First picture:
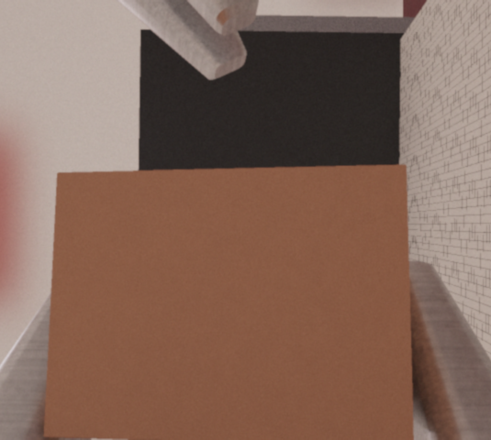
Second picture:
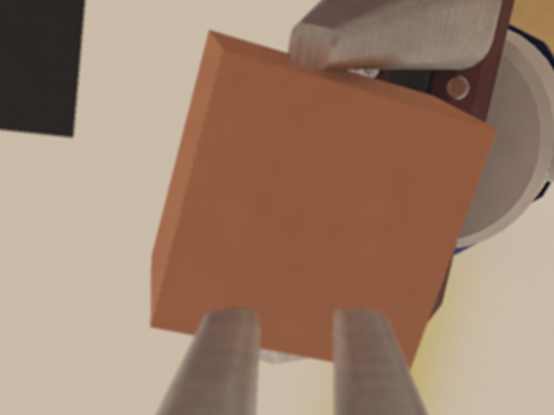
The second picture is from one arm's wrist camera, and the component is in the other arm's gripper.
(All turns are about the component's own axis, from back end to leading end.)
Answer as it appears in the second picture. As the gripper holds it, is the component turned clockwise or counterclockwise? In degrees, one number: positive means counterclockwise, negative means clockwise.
-7

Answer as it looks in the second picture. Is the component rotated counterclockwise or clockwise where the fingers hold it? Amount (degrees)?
Clockwise, 7°

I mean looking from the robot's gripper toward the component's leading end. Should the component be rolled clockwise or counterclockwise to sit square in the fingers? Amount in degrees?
Clockwise, 7°

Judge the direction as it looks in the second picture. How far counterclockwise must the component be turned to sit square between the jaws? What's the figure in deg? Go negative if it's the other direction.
7
